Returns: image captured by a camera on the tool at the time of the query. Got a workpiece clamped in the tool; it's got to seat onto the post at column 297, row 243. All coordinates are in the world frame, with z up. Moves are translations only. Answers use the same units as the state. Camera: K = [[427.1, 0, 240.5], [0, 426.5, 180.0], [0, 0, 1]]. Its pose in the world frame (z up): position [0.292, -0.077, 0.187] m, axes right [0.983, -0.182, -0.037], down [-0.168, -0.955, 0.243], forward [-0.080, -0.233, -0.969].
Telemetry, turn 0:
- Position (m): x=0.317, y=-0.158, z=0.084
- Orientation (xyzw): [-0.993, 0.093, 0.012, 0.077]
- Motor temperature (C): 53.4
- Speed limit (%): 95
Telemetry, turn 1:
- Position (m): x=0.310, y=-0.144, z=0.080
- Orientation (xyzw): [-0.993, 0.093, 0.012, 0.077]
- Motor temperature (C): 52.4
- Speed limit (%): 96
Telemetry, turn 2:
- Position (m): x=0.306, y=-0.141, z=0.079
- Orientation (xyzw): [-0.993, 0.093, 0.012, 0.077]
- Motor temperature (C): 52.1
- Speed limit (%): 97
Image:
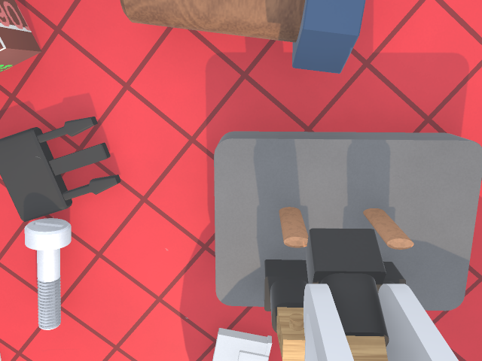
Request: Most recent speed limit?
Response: 97%
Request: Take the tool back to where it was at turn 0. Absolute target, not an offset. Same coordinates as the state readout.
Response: x=0.317, y=-0.158, z=0.084
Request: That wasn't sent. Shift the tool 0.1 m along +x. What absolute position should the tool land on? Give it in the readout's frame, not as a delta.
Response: x=0.406, y=-0.141, z=0.079
